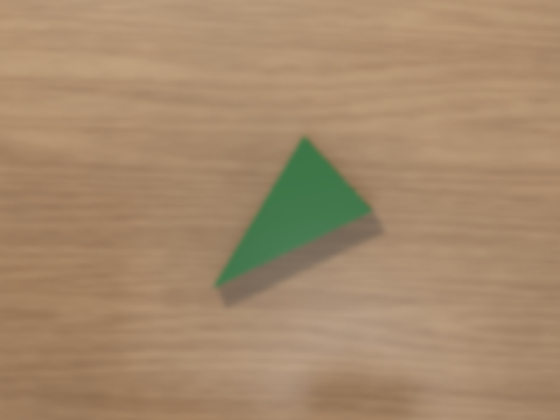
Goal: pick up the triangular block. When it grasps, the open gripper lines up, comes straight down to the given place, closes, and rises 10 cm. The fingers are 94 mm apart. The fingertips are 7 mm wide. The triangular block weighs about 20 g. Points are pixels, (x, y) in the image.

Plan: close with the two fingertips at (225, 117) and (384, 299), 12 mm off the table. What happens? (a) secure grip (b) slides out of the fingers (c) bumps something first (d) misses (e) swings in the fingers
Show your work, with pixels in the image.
Way in: clear.
The fingers overlap it by 5 mm from their tips.
Width at the pads: 29 mm
Once gripped, the pads press on it about 15° from head-on.
Weight: about 20 g
Center of mass: (297, 211), 3 mm horizontally from the middle of where it's gripped
The pads can hold that.
Answer: a
